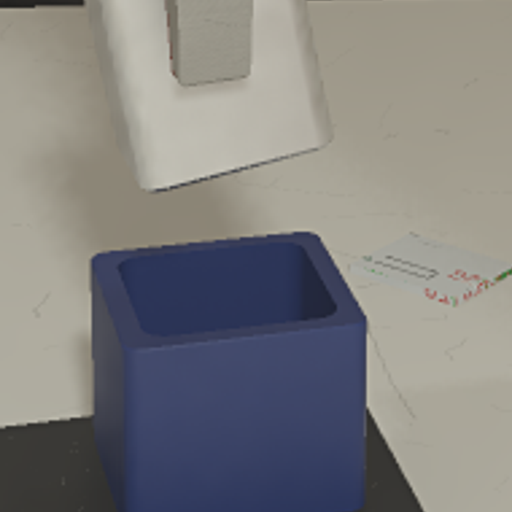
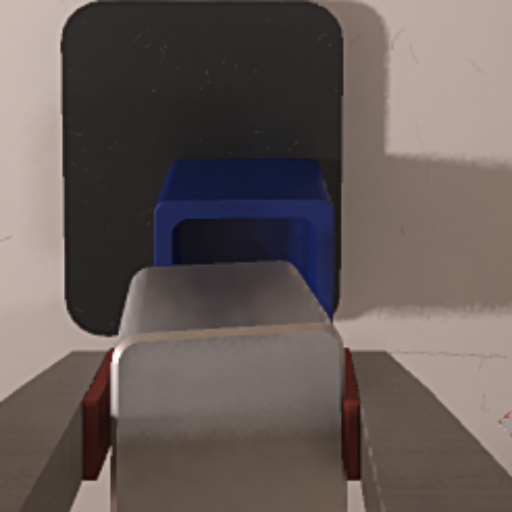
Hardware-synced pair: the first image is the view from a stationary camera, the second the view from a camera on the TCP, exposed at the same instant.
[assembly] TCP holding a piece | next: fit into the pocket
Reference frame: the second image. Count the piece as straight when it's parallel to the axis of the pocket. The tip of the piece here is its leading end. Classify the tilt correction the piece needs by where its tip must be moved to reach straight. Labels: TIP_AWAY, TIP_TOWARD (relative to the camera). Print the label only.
TIP_TOWARD

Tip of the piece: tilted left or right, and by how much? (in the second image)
Left by 4.9°

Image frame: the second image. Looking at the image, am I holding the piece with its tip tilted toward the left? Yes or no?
Yes

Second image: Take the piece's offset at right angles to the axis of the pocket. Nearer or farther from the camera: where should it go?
farther

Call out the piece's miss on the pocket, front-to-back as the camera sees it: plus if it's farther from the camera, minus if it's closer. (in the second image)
-1 mm

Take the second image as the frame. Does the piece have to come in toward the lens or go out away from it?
out

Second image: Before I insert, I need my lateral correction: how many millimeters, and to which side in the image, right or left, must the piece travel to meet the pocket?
6 mm, right

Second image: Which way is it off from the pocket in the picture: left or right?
Left
